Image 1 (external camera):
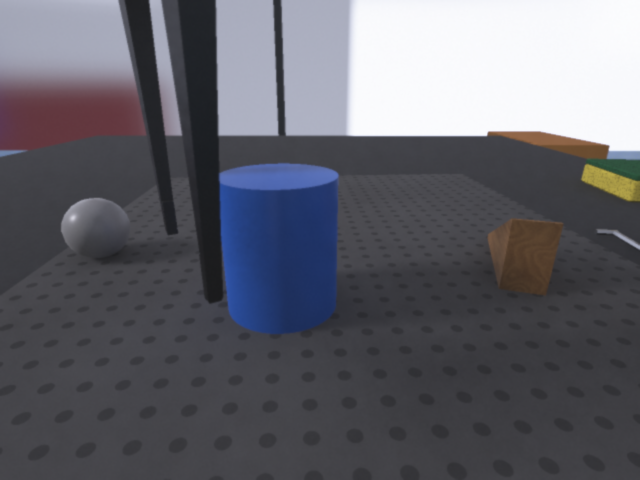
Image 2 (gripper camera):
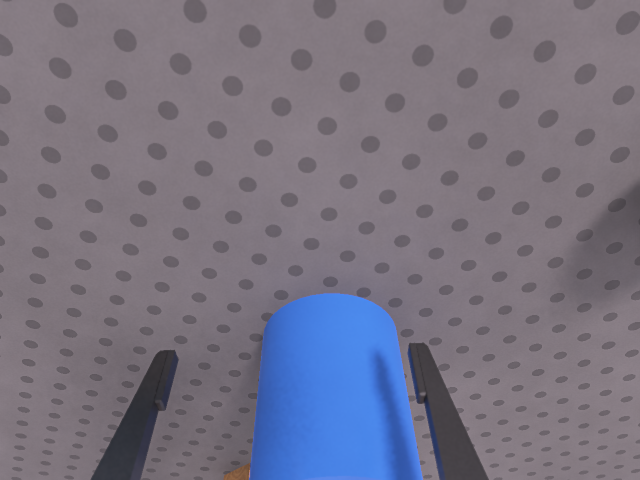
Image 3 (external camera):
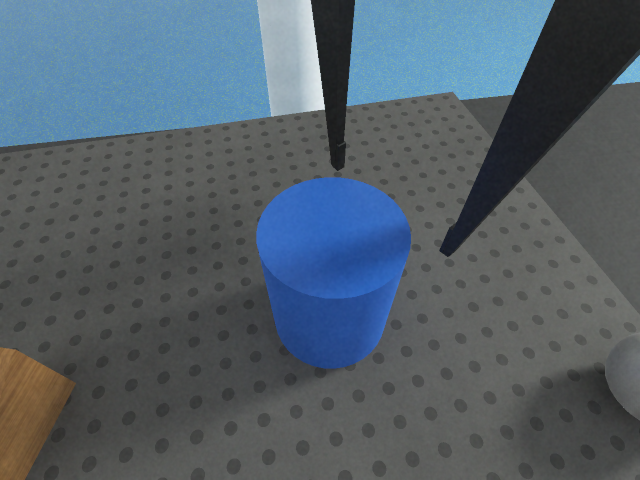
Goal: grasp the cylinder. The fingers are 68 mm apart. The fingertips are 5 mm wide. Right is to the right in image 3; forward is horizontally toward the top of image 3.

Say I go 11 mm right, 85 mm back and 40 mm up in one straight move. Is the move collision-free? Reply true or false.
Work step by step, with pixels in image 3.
Path of the gripper's tip: (387, 205) to (485, 340)
Height above the table: 40 mm to 80 mm
After 41 mm, a finger hits the cylinder at (354, 180).
Answer: false
